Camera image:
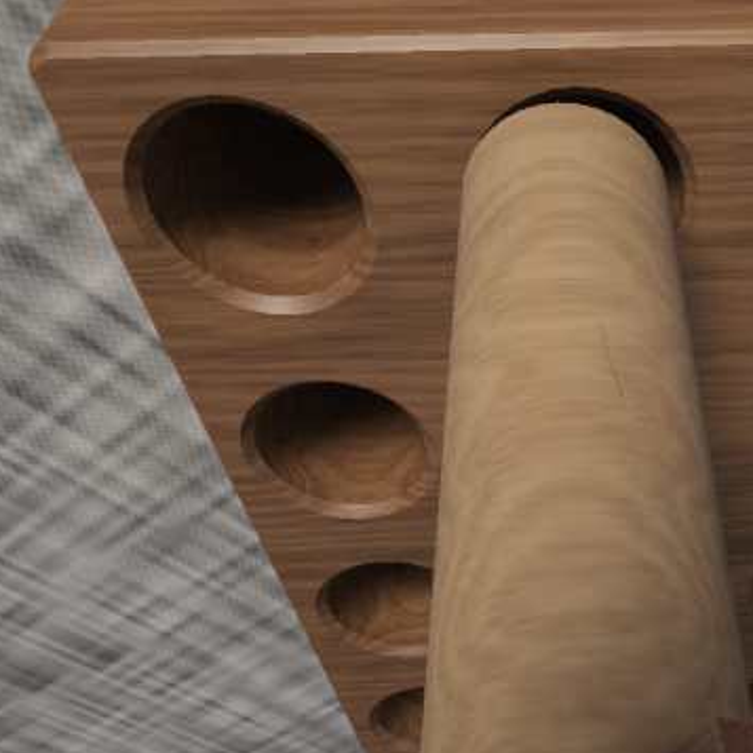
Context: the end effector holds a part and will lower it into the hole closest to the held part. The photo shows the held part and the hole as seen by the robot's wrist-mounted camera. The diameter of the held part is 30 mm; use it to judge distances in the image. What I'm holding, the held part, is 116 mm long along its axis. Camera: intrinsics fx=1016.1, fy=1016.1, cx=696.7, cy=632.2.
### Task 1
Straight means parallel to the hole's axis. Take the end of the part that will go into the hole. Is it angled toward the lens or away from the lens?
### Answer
Away from the lens
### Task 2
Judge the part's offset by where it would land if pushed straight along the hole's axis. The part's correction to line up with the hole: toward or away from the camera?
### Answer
Away
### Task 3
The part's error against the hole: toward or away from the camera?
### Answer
Toward
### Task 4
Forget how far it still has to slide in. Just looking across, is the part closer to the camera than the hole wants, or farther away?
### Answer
closer
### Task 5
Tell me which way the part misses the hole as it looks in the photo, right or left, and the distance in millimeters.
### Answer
Left, 2.6 millimeters
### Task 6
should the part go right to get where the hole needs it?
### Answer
yes
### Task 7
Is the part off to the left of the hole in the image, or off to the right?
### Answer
It's off to the left.
